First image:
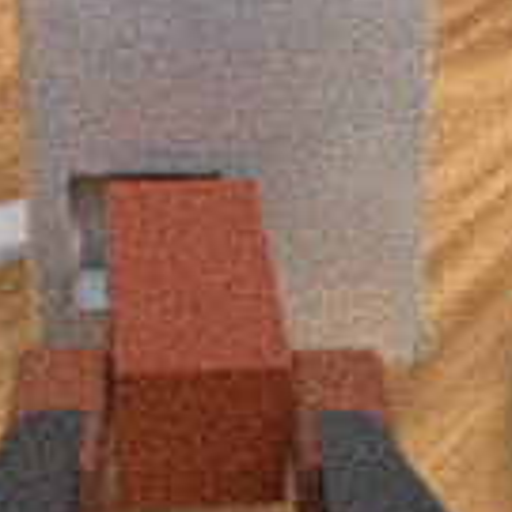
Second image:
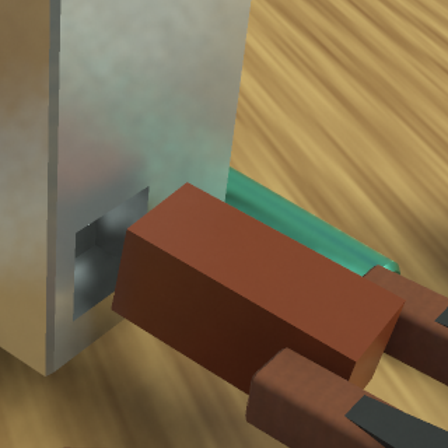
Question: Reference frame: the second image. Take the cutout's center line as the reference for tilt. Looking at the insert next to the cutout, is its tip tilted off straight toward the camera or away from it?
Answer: Its tip is tilted off toward the camera.
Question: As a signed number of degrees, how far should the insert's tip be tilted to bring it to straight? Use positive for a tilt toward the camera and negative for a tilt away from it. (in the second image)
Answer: -7°
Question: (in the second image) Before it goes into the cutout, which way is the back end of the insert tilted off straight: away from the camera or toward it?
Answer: The back end is tilted 7° away from the camera.
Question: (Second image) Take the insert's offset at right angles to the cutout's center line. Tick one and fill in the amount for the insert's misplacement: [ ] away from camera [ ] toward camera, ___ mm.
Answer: Away from camera, 1.8 mm
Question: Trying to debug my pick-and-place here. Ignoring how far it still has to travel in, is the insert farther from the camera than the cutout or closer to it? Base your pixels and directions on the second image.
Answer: Farther
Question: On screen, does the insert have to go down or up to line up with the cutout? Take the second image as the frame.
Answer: Down
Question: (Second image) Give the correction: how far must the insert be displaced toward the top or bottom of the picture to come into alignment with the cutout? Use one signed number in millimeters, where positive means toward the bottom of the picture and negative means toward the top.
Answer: +4.0 mm
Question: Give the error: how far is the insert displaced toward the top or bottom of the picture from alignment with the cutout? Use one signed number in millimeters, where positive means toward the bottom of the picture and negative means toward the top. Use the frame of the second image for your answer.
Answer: -4.0 mm
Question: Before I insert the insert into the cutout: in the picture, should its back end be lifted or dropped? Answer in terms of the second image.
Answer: Lifted
